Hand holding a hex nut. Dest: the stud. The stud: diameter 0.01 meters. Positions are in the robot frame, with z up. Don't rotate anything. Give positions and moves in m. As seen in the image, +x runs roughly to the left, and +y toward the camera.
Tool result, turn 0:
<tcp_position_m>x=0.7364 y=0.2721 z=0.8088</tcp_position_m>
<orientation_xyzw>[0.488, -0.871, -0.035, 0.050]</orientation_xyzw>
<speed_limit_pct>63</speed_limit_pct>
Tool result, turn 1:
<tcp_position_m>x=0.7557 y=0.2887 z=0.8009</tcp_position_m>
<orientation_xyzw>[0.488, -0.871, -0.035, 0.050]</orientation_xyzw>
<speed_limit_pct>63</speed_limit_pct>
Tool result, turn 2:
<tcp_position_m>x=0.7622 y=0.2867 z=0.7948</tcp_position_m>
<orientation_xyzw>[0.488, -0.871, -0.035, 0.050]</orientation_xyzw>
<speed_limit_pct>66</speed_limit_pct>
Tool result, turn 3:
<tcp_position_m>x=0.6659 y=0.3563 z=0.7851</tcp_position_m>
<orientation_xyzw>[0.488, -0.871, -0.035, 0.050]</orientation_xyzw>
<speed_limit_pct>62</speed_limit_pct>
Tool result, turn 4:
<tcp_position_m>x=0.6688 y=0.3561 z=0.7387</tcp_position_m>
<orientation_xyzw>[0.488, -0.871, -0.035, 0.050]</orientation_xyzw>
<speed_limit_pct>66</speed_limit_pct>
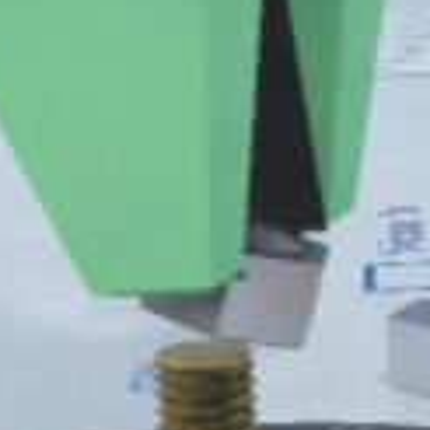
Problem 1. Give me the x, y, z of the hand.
x=0.6688 y=0.3561 z=0.7387
